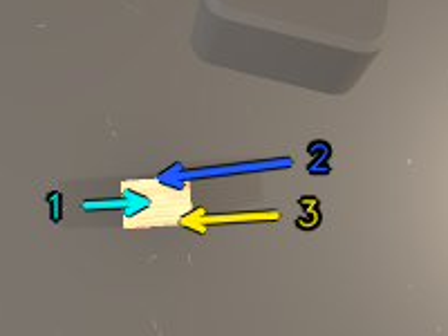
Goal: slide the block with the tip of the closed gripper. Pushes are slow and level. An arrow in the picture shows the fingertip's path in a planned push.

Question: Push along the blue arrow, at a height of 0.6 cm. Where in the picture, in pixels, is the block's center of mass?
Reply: [155, 202]

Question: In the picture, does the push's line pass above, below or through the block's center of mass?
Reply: Above it

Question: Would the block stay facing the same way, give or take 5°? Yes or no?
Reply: No
